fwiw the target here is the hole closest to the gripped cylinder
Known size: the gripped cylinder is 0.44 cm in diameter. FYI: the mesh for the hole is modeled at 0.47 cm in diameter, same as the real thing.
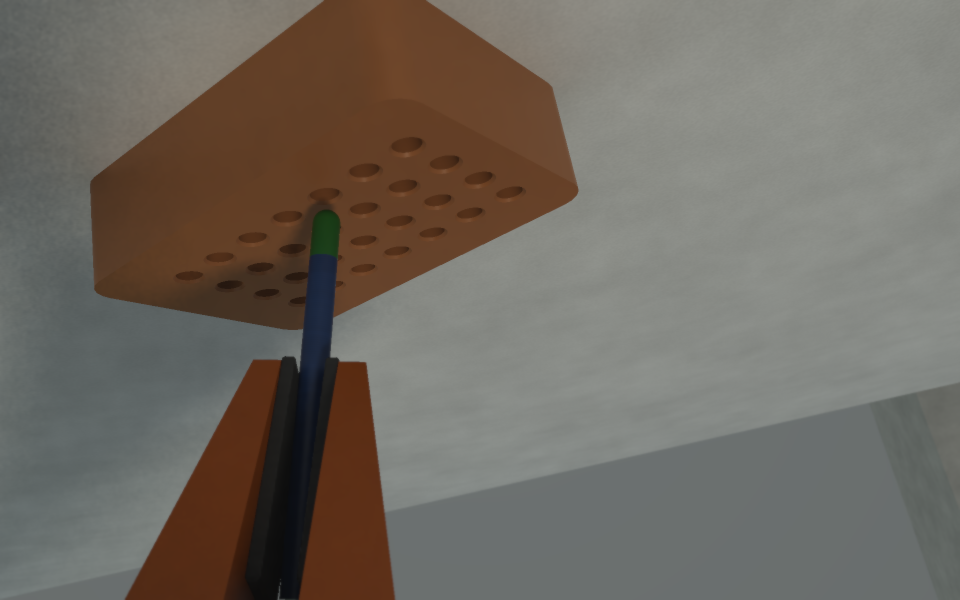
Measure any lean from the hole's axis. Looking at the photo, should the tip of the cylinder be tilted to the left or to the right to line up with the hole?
To the left.
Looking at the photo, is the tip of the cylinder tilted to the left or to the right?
To the right.
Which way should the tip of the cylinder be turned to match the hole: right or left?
Left
